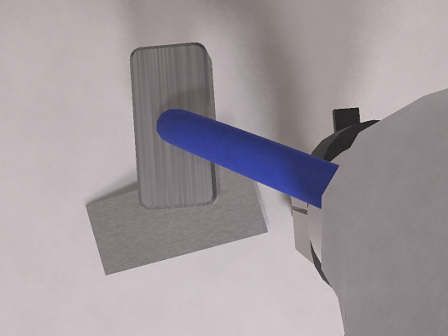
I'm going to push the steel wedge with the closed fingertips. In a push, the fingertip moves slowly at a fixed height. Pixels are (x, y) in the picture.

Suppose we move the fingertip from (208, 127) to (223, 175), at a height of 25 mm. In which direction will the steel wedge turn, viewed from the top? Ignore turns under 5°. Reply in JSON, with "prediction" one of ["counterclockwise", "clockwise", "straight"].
{"prediction": "clockwise"}
